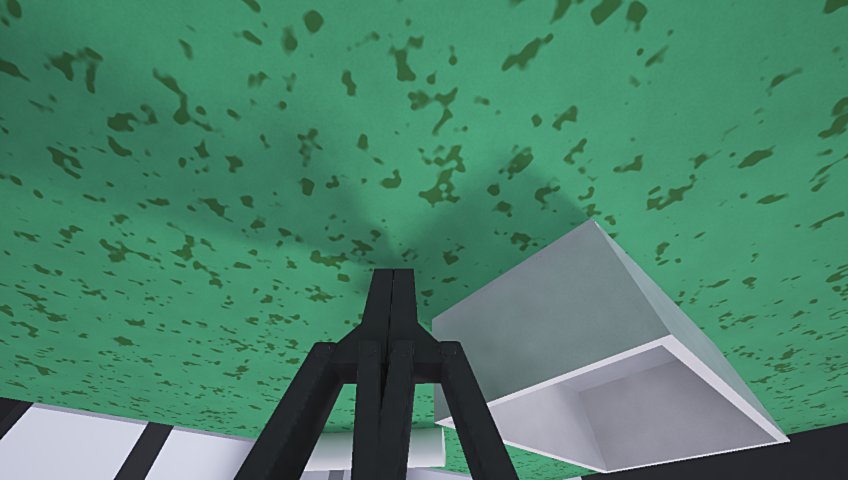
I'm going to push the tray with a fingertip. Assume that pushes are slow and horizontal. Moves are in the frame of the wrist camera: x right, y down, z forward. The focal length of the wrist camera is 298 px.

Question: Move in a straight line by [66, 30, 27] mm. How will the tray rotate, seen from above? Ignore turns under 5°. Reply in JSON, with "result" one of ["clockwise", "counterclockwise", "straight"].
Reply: {"result": "straight"}

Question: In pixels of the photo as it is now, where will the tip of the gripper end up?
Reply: [527, 333]

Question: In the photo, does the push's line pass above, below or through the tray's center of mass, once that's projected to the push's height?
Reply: Through it

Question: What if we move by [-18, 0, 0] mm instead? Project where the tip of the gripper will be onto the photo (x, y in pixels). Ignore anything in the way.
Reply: [352, 283]

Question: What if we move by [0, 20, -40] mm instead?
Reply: [383, 370]

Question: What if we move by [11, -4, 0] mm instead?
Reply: [422, 273]

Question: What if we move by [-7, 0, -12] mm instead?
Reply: [375, 287]

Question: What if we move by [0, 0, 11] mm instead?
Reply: [398, 279]
